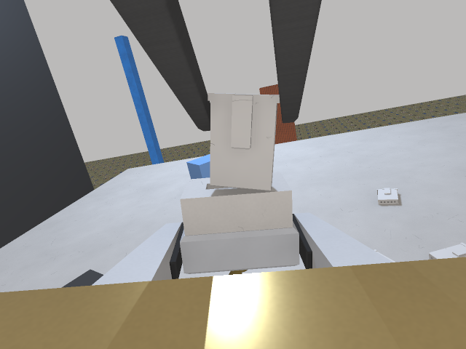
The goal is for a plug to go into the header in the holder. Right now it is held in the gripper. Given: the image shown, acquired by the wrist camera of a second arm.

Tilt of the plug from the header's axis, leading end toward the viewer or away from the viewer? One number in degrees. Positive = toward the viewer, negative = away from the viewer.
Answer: 0

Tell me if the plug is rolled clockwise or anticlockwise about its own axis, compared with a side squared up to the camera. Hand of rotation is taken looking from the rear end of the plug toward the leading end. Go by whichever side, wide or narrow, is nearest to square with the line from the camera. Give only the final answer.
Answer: Clockwise

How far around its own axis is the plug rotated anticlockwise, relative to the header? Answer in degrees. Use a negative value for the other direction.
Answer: -12

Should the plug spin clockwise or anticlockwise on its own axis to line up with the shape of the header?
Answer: Anticlockwise

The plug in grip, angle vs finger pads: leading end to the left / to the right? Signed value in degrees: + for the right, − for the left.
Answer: -9

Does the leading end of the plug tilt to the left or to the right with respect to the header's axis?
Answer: Left

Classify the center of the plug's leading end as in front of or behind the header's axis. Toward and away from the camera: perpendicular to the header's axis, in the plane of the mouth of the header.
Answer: In front

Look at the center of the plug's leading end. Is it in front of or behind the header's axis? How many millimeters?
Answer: In front, 5 mm

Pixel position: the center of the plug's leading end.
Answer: (241, 185)

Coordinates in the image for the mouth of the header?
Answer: (235, 184)

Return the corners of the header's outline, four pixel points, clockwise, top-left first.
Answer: (207, 183), (262, 179), (265, 184), (205, 189)

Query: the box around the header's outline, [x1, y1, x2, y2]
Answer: [205, 179, 265, 189]

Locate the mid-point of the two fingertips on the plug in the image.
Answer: (247, 121)

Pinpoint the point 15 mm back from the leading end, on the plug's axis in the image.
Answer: (243, 136)

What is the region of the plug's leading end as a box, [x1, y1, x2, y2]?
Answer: [209, 180, 271, 191]

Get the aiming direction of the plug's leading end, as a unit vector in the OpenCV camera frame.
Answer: [-0.03, 0.96, 0.28]

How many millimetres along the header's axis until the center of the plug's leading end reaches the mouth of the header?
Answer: 1 mm

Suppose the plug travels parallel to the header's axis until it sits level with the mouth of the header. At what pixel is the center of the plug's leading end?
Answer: (241, 189)
